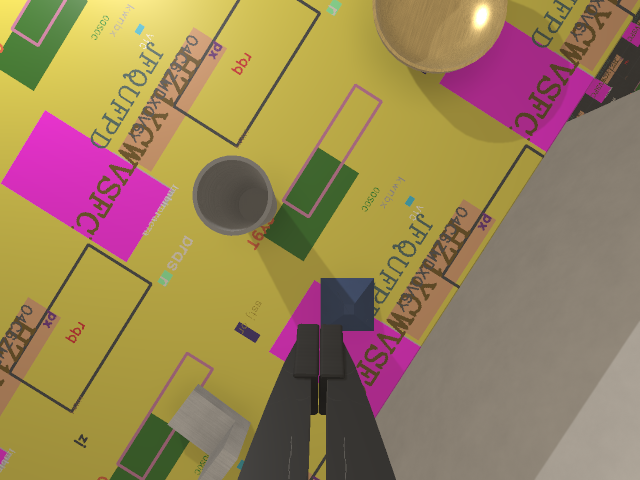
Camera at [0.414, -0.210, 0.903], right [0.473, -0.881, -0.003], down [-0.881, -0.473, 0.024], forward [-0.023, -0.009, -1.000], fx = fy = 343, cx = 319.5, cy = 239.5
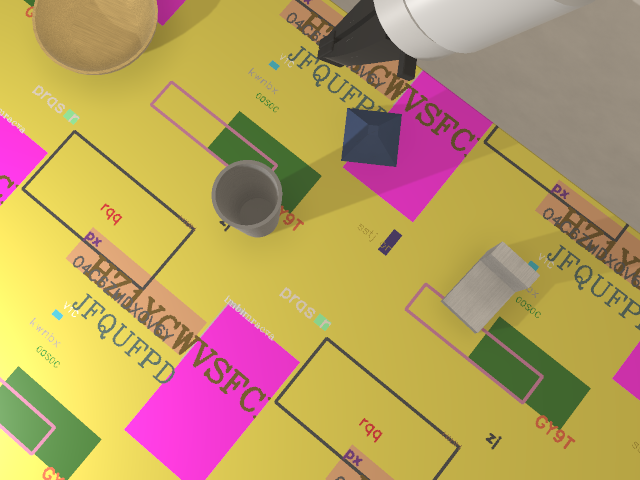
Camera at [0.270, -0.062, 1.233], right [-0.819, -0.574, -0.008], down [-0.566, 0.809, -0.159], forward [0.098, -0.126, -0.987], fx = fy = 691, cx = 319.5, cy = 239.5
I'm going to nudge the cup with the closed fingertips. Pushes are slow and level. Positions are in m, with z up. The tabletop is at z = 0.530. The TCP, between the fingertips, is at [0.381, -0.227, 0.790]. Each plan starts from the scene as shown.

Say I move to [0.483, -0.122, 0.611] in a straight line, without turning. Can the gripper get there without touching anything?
Yes

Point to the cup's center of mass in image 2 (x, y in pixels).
[252, 206]

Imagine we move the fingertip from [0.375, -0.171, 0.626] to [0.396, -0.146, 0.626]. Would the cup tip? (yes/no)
yes

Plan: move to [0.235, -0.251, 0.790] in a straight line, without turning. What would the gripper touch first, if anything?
Nothing
